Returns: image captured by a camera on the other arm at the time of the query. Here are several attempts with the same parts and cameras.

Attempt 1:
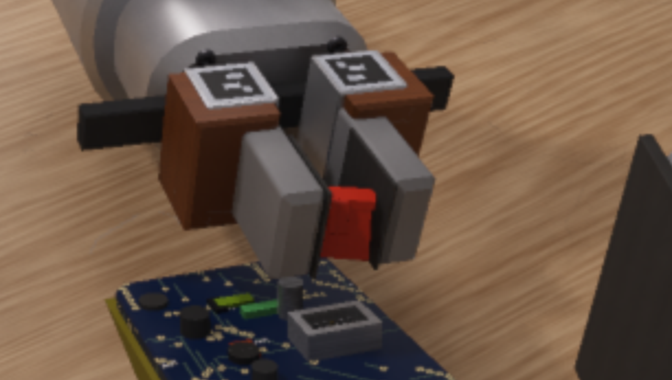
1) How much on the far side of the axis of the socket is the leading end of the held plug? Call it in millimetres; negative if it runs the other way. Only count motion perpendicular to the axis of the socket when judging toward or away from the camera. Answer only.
-2.3

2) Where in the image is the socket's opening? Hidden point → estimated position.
(334, 317)

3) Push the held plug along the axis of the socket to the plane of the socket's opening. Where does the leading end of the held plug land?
(337, 322)

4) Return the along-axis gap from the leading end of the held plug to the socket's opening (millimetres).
17.3

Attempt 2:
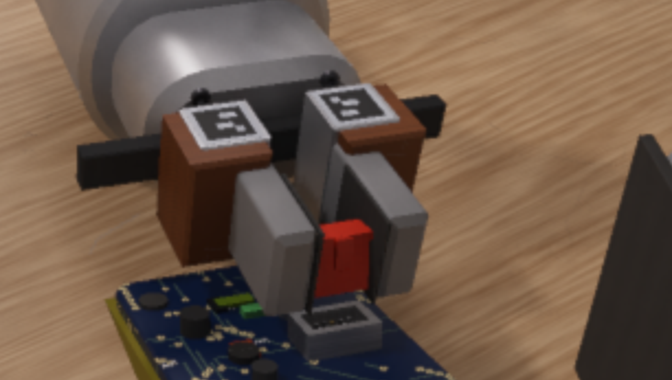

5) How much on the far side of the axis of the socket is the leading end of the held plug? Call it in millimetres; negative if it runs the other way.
0.0

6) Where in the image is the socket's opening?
(334, 317)

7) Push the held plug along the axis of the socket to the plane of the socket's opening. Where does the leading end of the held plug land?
(334, 317)

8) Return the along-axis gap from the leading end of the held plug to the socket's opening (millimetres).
7.5

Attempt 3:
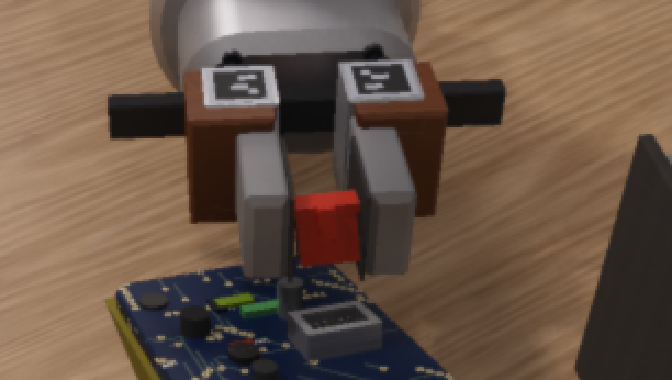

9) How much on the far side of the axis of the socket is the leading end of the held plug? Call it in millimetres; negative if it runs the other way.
-1.3

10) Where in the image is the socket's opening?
(334, 317)

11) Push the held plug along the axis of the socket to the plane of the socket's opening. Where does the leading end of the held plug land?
(327, 319)

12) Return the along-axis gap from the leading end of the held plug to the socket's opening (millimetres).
15.6

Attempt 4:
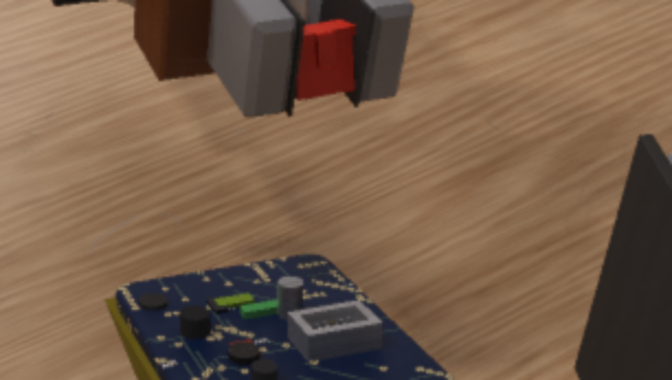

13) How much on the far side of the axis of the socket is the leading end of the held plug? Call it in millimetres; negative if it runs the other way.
+3.0

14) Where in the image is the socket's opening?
(334, 317)

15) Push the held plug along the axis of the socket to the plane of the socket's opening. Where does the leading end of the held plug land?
(318, 310)

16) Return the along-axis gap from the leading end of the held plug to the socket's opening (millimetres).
53.3

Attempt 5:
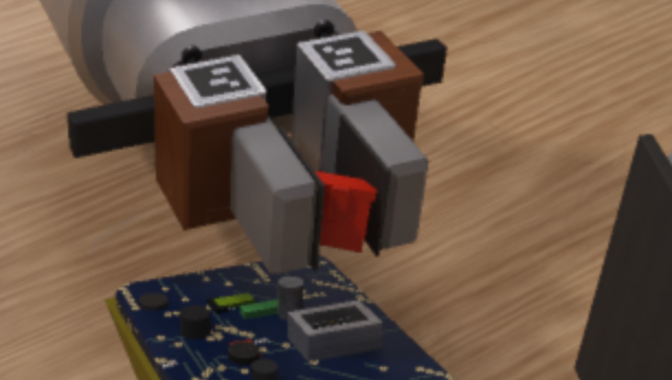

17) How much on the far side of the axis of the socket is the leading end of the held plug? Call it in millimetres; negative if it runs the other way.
-4.7

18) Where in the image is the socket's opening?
(334, 317)

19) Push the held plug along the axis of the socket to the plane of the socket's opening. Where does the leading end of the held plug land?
(331, 327)

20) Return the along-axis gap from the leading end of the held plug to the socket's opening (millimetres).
21.1

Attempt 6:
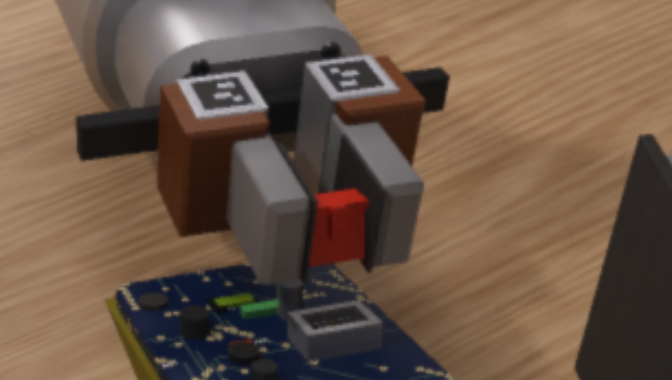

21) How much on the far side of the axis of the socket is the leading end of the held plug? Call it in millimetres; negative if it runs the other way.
+2.1

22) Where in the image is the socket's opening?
(334, 317)

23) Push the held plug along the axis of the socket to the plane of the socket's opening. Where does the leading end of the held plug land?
(330, 312)

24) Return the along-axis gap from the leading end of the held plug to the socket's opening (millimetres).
14.1

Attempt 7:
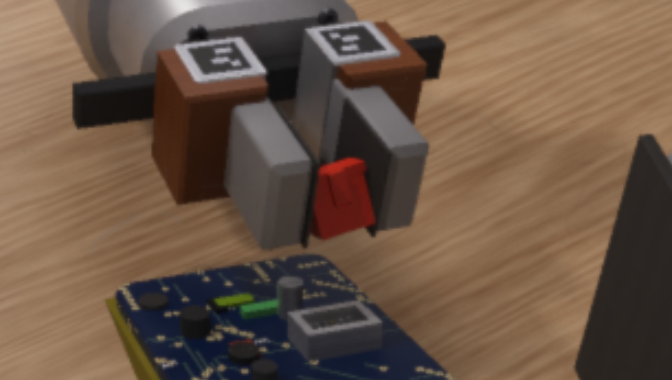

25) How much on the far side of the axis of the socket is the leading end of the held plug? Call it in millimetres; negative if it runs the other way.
+1.4

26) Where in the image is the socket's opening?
(334, 317)

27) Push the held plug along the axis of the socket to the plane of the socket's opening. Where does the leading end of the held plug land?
(341, 314)

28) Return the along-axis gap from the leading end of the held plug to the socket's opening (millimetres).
21.4

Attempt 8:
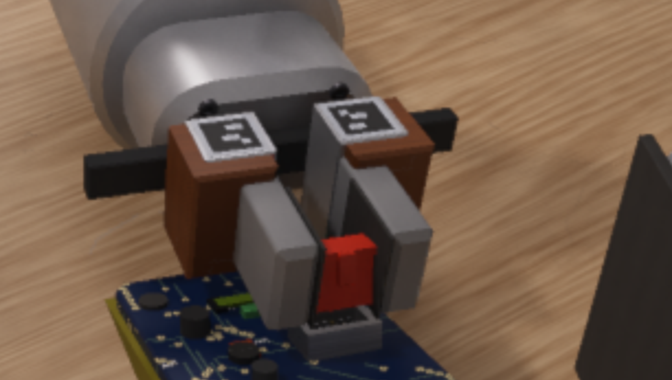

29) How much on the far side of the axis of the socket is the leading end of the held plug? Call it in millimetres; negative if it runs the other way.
-1.8

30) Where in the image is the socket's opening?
(334, 317)

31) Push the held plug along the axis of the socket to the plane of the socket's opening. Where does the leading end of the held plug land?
(338, 321)

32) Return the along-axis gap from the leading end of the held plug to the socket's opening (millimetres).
4.8
